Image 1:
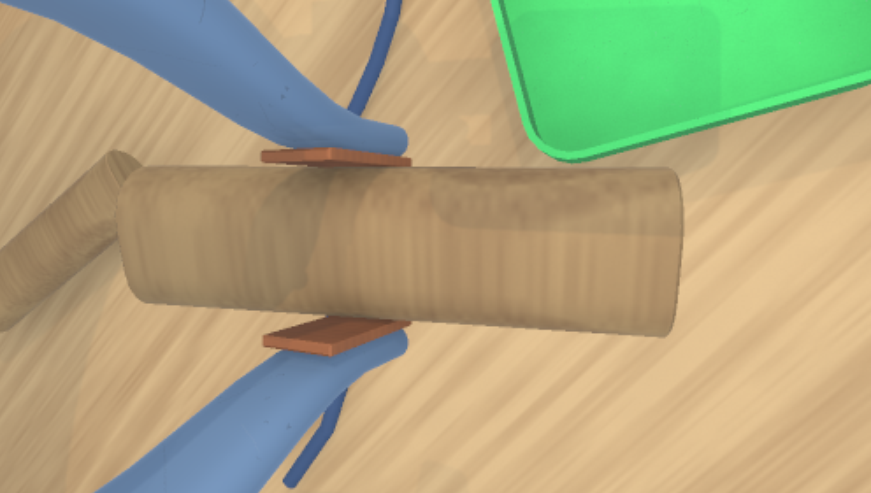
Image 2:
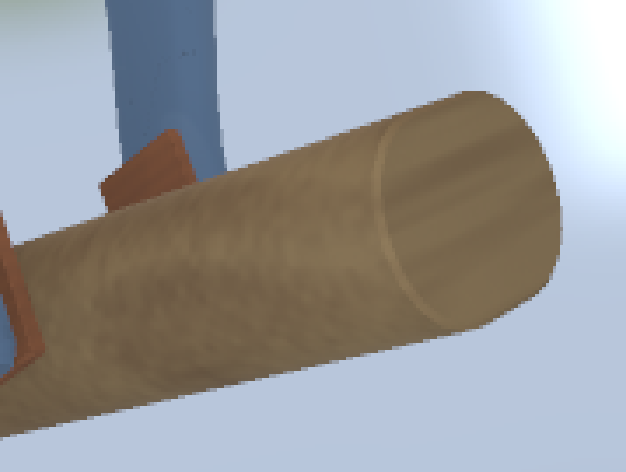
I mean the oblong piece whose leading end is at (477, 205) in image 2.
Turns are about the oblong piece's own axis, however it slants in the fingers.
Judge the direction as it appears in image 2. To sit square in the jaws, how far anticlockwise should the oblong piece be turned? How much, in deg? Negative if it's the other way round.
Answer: -15
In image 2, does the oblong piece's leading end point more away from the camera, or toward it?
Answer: Toward
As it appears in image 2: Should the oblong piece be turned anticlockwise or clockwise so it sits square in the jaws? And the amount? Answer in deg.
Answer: 15° clockwise
